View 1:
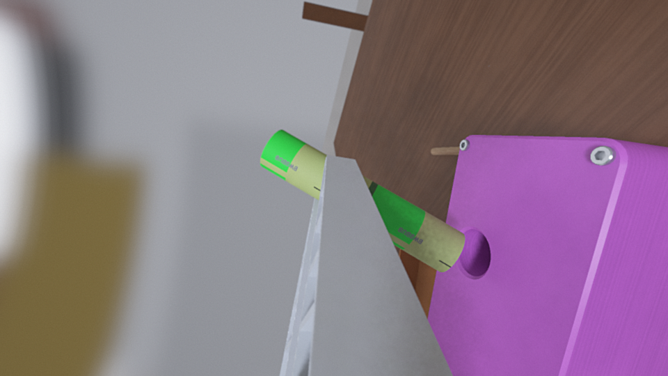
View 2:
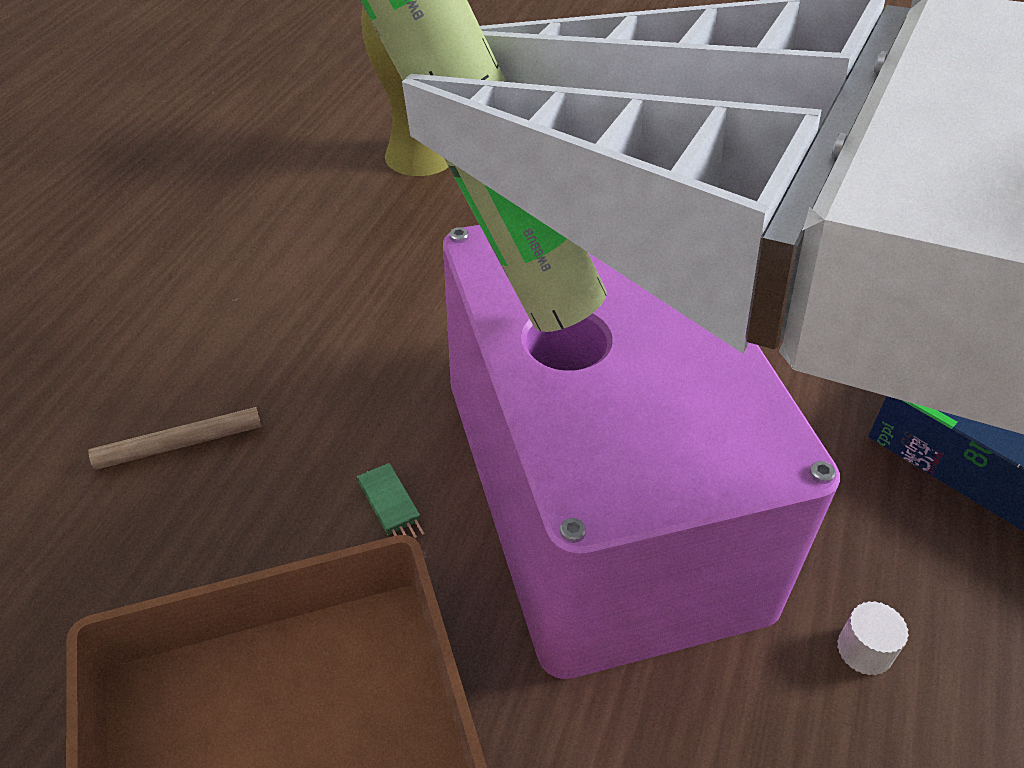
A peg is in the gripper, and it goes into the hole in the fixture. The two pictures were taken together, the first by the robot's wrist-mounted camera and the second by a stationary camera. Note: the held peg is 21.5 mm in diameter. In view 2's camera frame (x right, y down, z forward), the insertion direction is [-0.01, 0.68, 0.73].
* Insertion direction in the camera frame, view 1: [0.97, 0.07, 0.23]
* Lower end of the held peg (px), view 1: [450, 252]
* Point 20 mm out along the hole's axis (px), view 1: [434, 251]
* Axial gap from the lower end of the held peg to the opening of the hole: 11.1 mm
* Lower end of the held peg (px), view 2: [569, 307]
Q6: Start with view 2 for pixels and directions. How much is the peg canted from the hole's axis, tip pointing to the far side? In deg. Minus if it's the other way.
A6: -15
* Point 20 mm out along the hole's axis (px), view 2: [570, 282]
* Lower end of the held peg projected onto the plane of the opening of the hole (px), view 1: [470, 252]
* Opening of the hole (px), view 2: [566, 337]
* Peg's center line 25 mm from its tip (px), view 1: [404, 225]
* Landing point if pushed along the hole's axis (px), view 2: [567, 337]
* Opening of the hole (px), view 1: [470, 252]
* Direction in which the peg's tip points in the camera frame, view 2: [0.44, 0.78, 0.44]
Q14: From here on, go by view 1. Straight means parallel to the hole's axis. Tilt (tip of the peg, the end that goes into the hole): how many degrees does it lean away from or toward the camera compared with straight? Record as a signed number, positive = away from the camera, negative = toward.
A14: -12°
